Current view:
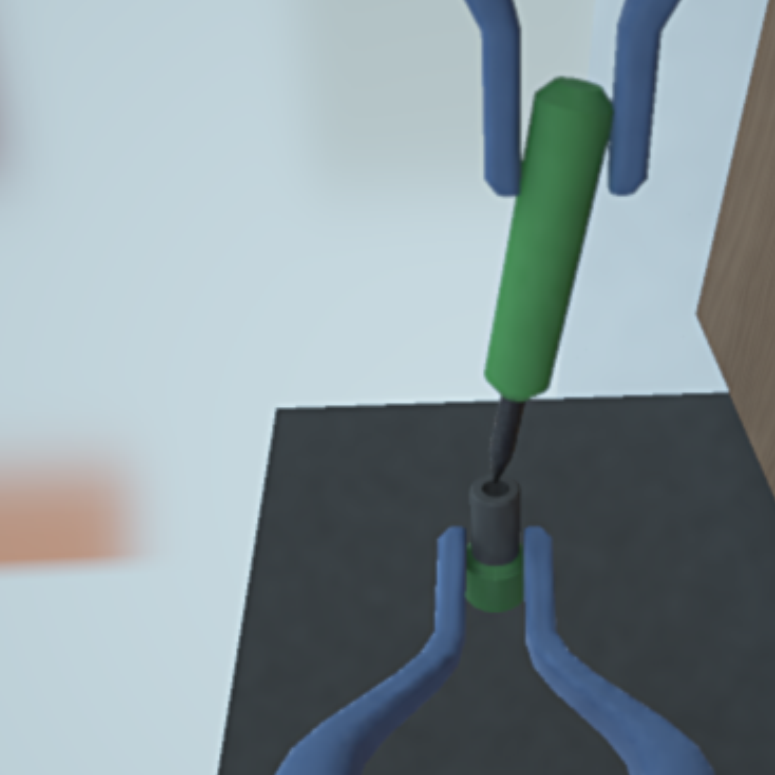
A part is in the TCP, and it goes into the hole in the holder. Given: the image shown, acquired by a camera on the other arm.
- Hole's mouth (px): (495, 488)
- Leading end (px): (495, 482)
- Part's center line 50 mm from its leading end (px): (561, 166)
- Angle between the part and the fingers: 10 degrees
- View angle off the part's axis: 53 degrees
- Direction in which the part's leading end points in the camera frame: [-0.17, 0.80, 0.58]
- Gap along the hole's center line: 0 mm
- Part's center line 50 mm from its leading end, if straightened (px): (494, 162)
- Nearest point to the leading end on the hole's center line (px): (495, 487)
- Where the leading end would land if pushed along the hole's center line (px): (495, 483)
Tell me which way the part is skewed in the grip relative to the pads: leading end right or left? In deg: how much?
Left, 10 degrees
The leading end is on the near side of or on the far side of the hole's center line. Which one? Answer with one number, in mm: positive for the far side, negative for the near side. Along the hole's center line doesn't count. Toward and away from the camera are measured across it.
1
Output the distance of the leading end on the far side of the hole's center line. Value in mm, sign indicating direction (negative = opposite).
1
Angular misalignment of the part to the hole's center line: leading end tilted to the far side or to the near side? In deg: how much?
Near side, 1 degree
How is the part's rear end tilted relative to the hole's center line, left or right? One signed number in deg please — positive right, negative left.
9
